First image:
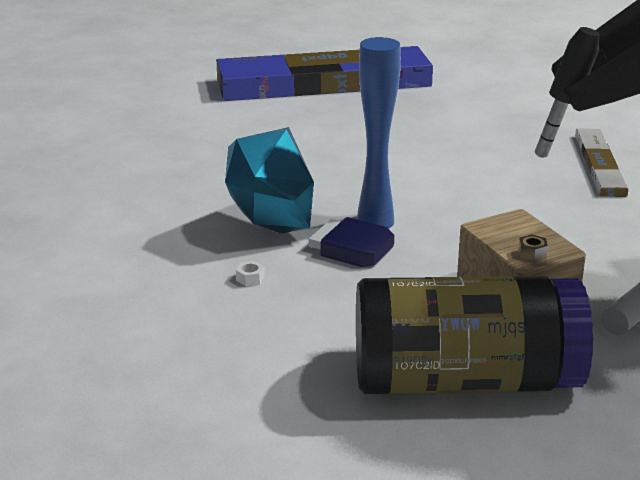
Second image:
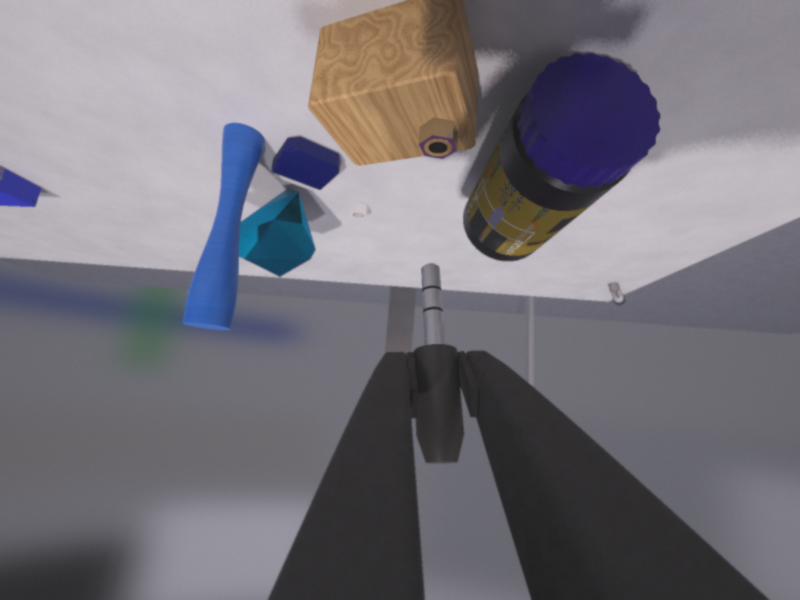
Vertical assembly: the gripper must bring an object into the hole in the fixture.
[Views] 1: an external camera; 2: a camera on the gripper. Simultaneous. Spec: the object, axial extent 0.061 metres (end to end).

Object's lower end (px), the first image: [540, 155]
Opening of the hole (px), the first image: [533, 241]
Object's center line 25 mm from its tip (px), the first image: [559, 106]
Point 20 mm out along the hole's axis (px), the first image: [537, 204]
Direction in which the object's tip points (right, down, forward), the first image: [-0.23, 0.81, 0.54]
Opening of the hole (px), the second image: [437, 147]
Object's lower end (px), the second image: [430, 266]
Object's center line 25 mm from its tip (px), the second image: [434, 335]
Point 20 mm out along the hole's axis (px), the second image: [434, 198]
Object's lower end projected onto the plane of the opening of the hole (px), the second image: [437, 149]
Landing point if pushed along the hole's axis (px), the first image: [531, 241]
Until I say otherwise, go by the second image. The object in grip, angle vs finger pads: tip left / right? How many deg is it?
0°
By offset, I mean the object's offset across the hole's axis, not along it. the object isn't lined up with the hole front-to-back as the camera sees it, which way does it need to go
forward, toward the camera
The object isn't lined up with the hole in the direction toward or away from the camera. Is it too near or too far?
Too far
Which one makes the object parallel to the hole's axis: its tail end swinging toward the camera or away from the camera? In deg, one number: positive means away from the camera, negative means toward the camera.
+13
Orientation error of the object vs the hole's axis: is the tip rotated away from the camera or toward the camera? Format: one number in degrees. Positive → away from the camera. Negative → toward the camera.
+13
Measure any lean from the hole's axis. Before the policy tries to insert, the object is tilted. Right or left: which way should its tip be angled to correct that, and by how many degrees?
Right, 6 degrees
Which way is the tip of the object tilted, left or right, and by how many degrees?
Left, 6 degrees
